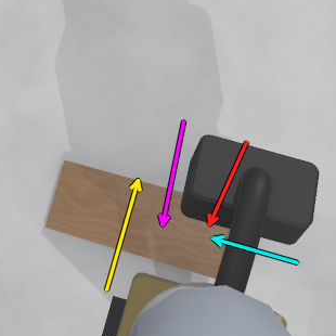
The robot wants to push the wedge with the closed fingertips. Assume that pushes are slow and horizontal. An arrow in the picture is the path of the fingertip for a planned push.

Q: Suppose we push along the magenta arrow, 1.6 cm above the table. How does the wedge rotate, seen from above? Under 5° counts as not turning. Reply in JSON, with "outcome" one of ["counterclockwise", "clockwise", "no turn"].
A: {"outcome": "no turn"}

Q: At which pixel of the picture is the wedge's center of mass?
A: (161, 224)

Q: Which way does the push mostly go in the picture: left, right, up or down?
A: down

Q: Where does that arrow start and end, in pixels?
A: From (183, 121) to (162, 224)
